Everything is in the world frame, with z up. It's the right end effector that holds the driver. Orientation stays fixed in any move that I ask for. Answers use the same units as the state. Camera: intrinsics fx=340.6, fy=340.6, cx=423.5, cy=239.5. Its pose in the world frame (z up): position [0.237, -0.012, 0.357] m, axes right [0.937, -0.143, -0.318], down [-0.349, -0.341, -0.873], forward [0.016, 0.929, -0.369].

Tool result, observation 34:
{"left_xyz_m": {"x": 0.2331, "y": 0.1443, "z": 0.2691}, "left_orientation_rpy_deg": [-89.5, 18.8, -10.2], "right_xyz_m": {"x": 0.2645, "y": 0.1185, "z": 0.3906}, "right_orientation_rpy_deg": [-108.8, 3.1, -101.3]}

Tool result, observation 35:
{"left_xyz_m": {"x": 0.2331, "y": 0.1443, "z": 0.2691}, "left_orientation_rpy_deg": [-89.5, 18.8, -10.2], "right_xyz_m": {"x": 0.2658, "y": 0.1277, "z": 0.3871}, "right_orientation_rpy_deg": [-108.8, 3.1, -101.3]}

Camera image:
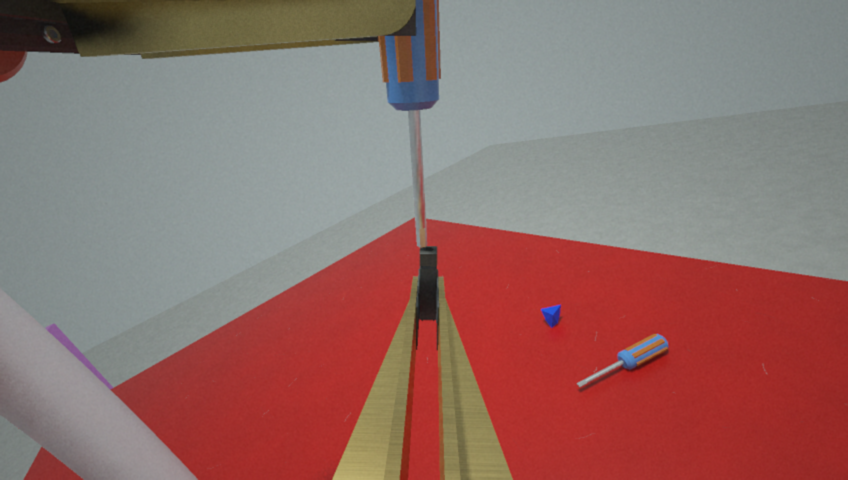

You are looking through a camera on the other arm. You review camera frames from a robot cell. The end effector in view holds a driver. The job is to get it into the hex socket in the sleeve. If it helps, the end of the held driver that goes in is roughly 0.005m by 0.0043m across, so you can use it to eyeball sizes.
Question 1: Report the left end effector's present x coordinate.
0.2331
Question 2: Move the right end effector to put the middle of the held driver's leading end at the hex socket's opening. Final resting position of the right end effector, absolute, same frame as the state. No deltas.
{"x": 0.2680, "y": 0.1269, "z": 0.3845}
